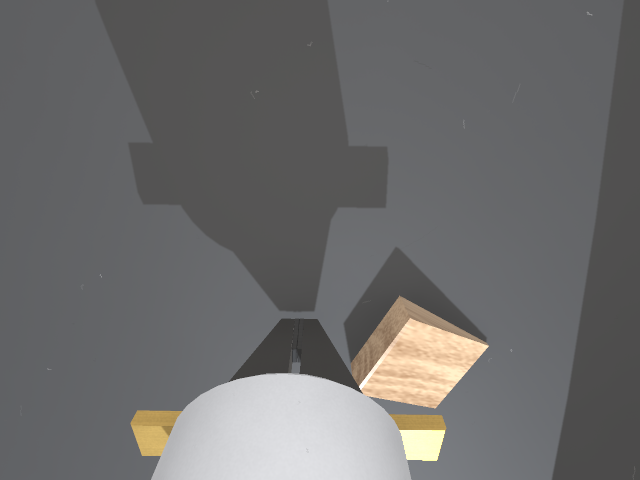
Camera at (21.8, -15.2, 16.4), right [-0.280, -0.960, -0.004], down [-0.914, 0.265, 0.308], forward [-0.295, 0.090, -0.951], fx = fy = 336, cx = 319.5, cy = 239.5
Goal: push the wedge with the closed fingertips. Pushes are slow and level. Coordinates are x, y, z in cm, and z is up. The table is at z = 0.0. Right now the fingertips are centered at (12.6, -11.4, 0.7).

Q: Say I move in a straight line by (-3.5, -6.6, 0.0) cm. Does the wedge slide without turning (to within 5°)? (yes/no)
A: no

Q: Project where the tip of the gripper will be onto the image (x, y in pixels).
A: (432, 348)

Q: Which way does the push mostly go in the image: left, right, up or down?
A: right

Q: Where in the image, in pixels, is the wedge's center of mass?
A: (410, 356)

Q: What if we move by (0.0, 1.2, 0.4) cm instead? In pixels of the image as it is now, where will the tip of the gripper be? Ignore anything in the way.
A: (276, 335)
